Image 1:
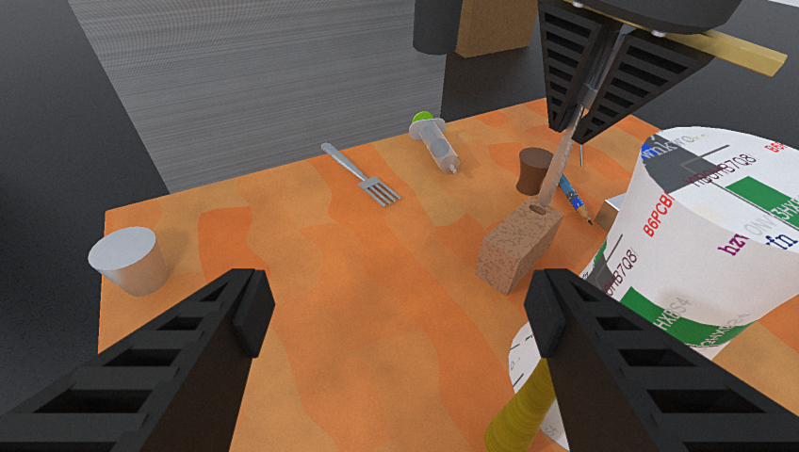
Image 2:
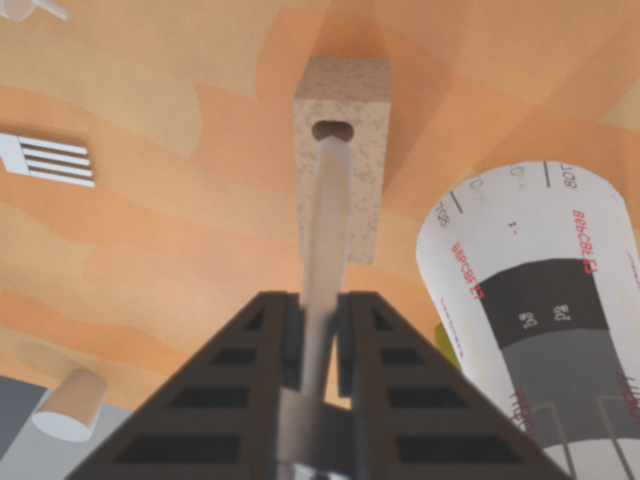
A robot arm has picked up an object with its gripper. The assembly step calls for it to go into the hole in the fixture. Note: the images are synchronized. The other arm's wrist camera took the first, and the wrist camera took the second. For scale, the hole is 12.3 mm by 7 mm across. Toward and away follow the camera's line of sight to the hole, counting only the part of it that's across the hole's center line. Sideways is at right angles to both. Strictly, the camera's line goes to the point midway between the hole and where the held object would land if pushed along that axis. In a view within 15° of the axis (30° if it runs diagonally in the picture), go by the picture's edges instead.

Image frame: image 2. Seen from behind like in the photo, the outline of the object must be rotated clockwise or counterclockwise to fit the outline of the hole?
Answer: counterclockwise
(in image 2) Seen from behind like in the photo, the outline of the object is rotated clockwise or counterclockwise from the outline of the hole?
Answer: clockwise
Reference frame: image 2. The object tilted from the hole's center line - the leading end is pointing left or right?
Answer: left
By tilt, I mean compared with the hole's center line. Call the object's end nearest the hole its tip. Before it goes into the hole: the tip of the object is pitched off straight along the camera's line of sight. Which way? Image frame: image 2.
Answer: Toward the lens
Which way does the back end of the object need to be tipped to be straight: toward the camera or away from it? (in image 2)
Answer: The back end needs to be tipped toward the camera.
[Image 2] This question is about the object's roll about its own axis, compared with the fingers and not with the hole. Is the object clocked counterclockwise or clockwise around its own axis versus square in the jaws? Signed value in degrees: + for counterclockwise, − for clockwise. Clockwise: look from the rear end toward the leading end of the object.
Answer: -26
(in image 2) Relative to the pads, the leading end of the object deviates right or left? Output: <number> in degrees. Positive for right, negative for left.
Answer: 5
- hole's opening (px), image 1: x=537, y=209
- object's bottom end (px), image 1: x=542, y=204
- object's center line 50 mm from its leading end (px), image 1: x=566, y=142
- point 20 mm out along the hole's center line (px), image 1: x=546, y=186
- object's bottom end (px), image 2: x=336, y=143
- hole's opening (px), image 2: x=332, y=132
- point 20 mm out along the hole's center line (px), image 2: x=325, y=168
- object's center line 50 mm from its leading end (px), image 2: x=322, y=279
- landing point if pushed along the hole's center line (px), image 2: x=338, y=133
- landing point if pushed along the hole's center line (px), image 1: x=539, y=210
